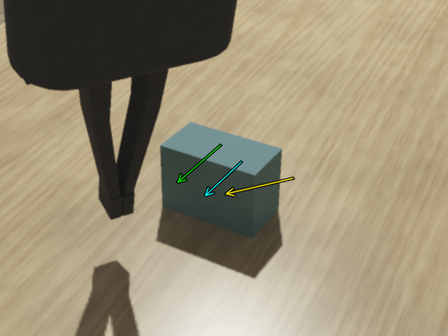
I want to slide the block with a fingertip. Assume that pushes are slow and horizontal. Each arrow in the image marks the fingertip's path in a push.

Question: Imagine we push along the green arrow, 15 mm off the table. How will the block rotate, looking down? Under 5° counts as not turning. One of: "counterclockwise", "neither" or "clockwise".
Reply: counterclockwise
